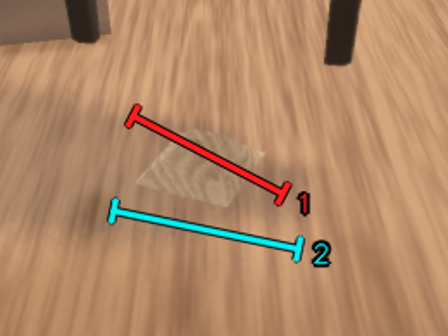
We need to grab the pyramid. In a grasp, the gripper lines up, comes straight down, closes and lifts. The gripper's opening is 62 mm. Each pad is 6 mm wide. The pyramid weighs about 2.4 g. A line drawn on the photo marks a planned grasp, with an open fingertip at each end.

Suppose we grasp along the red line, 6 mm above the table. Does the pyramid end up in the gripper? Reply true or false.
false
